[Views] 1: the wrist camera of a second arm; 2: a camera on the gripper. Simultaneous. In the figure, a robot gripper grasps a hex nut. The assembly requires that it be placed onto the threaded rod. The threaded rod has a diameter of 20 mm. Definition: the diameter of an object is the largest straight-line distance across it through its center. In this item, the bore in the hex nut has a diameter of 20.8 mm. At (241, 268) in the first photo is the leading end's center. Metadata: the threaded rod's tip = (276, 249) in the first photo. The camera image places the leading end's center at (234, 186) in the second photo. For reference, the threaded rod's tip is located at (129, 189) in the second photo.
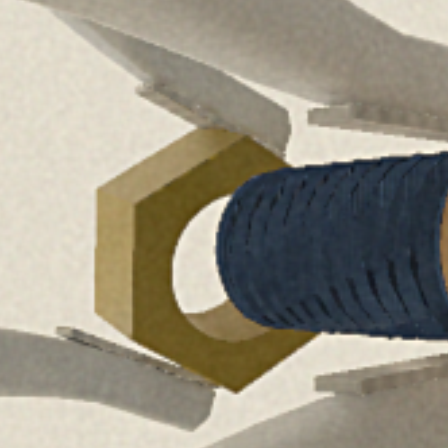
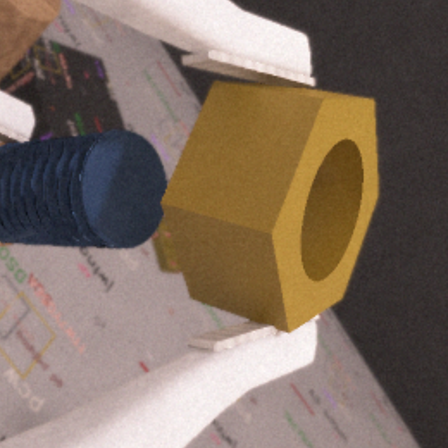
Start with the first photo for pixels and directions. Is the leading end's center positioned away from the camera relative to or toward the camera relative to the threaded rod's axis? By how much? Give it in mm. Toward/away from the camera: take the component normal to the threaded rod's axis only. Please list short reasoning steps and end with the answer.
The first photo: leading end at (241, 268), threaded rod at (276, 249)
The second photo: leading end at (234, 186), threaded rod at (129, 189)
Let g be the gap along the axis, d the offset away from the first photo's camera, and s the offset downward in the first photo
s ≈ 2.4 mm
In the first photo it looks 5.0 mm out along the axis: 0.61 g - 0.79 d + 0.01 s = 5.0
In the second photo it looks 16.0 mm out along the axis: 0.7 g + 0.66 d + 0.27 s = 16.0
Solving: g = 16.1 mm, d = 6.2 mm
Answer: away, 6.2 mm

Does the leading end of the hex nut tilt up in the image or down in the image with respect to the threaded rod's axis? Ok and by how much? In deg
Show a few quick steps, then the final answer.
Leading end at (241, 268)
10 mm back along its center line: (212, 255)
If it were straight, that would be at (201, 268)
The difference has a component of 12.7 px up in the image
At about 6.83 px/mm, that's 12.7 / 6.83 = 1.9 mm
Its tail end leans asin(1.9 / 10) = 11° that way, so its leading end points down in the image
Answer: down, 11°

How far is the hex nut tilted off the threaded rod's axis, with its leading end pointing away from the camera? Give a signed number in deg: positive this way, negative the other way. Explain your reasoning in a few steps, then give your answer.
Leading end at (241, 268)
10 mm back along its center line: (212, 255)
If it were straight, that would be at (201, 268)
The difference has a component of 9.7 px away from the camera
At about 5.6 px/mm, that's 9.7 / 5.6 = 1.7 mm
Its tail end leans asin(1.7 / 10) = 10° that way, so its leading end points toward the camera
Answer: -10
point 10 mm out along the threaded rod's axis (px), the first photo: (229, 250)
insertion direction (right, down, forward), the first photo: [0.74, 0.00, -0.67]
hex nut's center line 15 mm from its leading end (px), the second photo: (322, 207)
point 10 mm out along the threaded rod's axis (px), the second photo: (175, 187)
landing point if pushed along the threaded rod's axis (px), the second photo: (158, 188)
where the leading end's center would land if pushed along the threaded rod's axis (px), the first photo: (315, 268)

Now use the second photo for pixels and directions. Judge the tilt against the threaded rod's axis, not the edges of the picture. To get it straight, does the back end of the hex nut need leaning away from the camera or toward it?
Toward the camera

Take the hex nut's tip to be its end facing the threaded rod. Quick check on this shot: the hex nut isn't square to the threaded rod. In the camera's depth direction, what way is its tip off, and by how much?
Toward the camera, 5°
